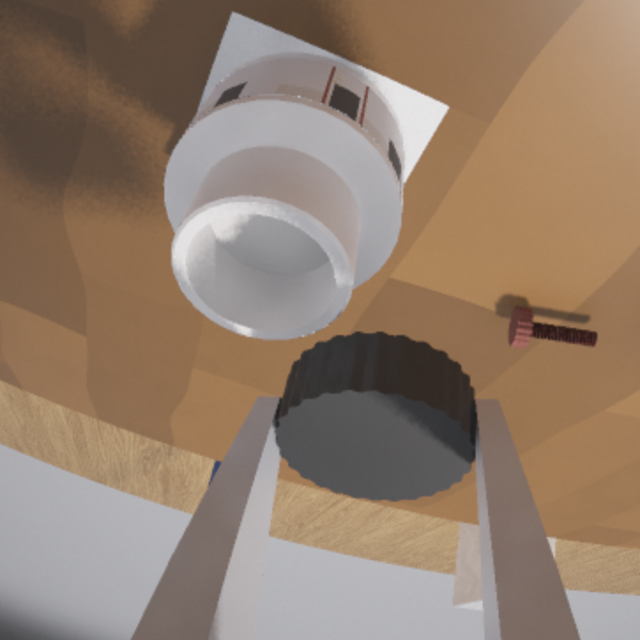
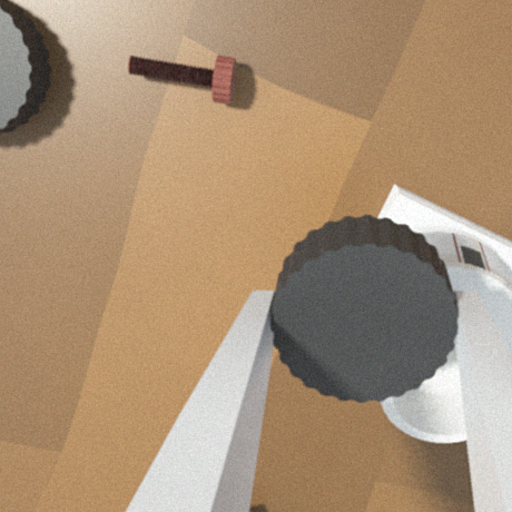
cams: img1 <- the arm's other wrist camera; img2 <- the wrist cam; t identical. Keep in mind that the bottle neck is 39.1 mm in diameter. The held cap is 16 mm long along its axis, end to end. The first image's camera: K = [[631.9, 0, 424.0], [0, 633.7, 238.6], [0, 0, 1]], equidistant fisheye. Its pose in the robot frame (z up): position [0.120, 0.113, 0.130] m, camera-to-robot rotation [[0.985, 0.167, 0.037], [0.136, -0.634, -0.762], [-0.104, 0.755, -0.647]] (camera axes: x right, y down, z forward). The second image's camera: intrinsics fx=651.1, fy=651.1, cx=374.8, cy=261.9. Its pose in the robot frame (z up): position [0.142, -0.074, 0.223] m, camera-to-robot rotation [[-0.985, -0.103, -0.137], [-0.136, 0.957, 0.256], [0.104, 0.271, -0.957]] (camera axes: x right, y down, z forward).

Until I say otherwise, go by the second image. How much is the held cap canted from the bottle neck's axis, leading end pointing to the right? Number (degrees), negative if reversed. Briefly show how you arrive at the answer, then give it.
Leading end at (363, 294)
10 mm back along its center line: (364, 314)
If it were straight, that would be at (362, 314)
The difference has a component of 1.8 px to the right
At about 4.1 px/mm, that's 1.8 / 4.1 = 0.4 mm
Its back end leans asin(0.4 / 10) = 2° that way, so its leading end points to the left
Answer: -2
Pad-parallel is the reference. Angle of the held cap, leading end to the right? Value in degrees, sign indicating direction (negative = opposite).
-3
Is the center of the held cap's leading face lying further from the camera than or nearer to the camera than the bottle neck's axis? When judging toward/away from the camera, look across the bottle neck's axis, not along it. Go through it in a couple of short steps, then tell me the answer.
The second image: leading end at (363, 294), bottle neck at (447, 393)
The first image: leading end at (380, 396), bottle neck at (259, 277)
Let g be the gap along the axis, d the offset away from the second image's camera, and s the offset to the right in the second image
s ≈ -20.6 mm
In the second image it looks -27.5 mm out along the axis: 0.63 g + 0.77 d + 0.07 s = -27.5
In the first image it looks 19.0 mm out along the axis: 0.69 g - 0.65 d + 0.33 s = 19.0
Solving: g = 3.1 mm, d = -36.4 mm
Answer: nearer
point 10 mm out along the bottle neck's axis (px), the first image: (249, 310)
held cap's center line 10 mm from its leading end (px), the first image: (376, 431)
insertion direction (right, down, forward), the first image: [0.00, -0.61, 0.79]
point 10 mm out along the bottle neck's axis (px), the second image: (451, 416)
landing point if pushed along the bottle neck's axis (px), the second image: (363, 288)
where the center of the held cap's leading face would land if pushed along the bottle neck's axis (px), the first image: (381, 386)
